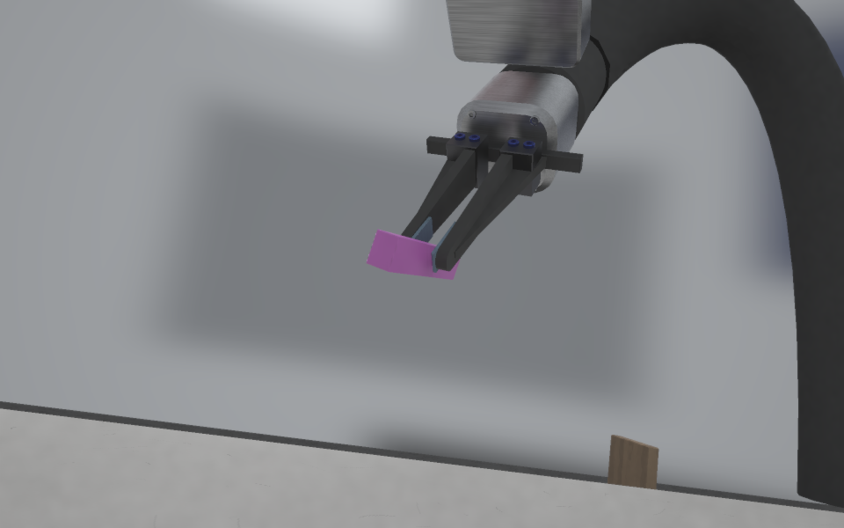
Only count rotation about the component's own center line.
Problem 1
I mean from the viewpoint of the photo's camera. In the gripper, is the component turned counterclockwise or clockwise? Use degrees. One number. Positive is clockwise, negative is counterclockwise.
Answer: 8
